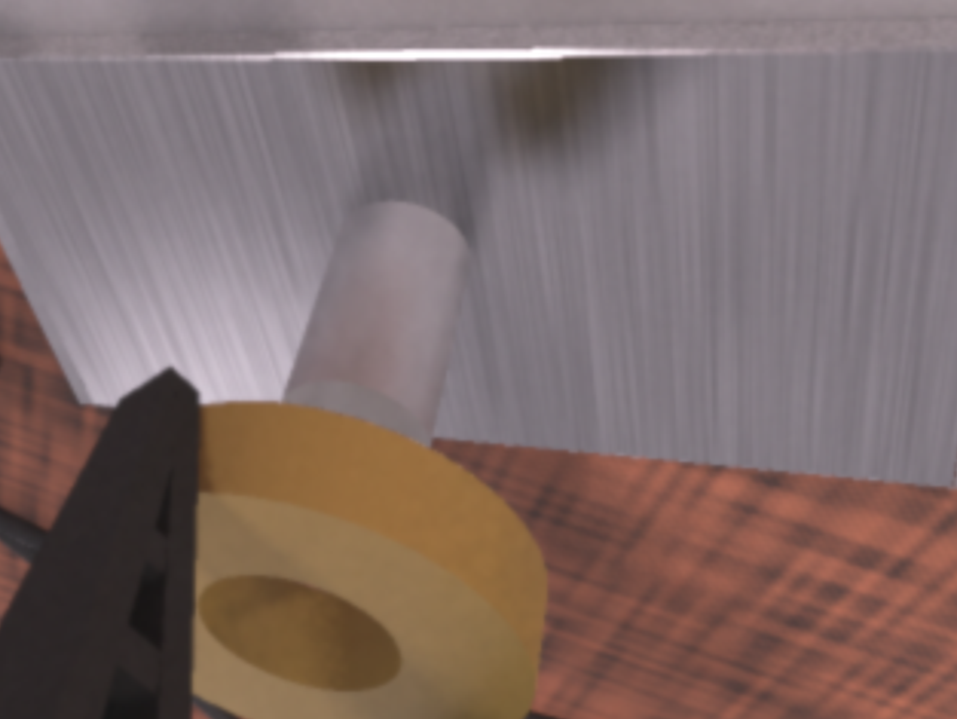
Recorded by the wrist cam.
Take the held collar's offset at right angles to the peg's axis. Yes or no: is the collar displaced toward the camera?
Yes

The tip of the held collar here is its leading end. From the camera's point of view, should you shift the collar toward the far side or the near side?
The far side

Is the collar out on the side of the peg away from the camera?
No
